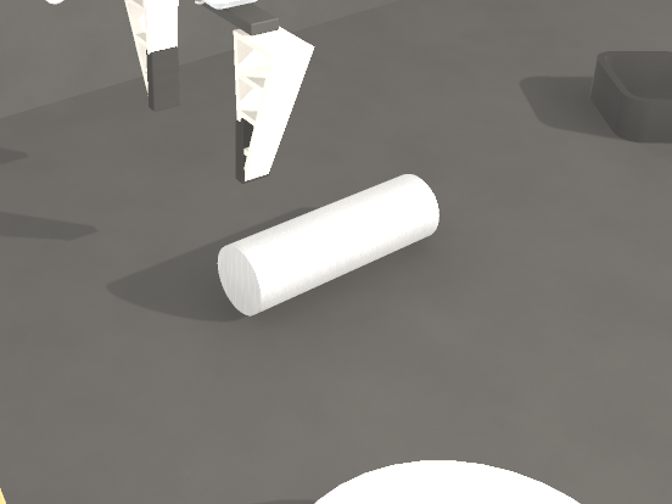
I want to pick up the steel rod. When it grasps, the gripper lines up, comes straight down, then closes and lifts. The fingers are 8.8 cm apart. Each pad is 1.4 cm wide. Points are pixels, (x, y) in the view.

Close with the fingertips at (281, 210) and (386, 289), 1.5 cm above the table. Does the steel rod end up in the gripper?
Yes.
